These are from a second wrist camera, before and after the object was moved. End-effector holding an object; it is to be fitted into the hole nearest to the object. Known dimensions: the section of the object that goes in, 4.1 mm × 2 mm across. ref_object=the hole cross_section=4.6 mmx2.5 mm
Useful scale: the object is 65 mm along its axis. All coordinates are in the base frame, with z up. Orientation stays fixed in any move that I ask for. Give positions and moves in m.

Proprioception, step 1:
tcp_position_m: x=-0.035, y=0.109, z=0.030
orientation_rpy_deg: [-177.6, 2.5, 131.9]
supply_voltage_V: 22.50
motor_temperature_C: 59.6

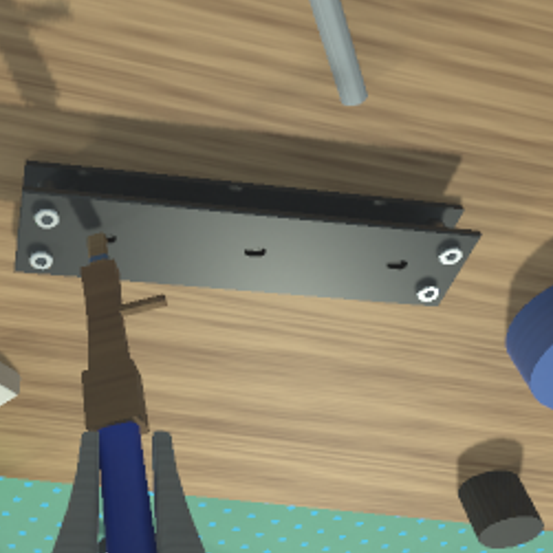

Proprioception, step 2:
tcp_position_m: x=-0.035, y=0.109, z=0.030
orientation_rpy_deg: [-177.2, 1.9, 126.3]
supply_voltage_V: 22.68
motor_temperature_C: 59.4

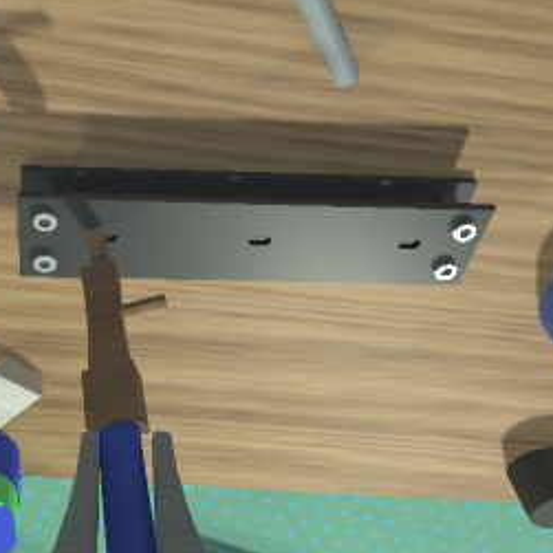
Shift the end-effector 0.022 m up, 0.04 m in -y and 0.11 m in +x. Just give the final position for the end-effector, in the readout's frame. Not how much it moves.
x=0.075, y=0.069, z=0.052

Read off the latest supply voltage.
22.68 V
